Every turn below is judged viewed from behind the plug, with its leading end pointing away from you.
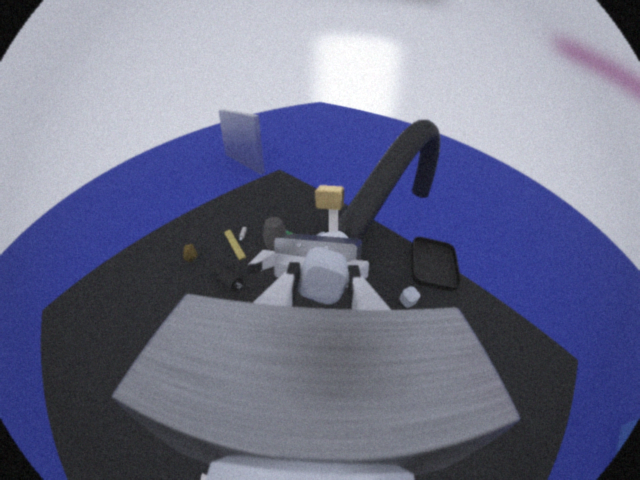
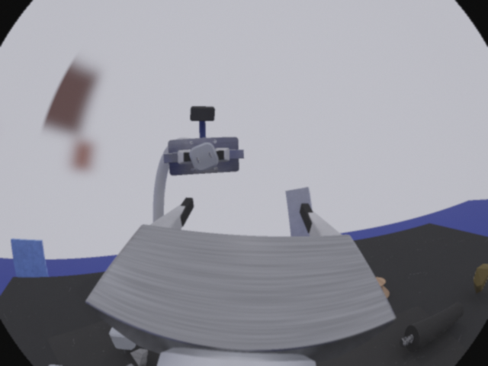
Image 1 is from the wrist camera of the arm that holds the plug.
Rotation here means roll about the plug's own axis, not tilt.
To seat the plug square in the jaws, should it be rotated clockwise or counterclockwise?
Counterclockwise
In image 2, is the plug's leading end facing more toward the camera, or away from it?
Toward
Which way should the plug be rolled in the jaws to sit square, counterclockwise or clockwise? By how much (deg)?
19° counterclockwise
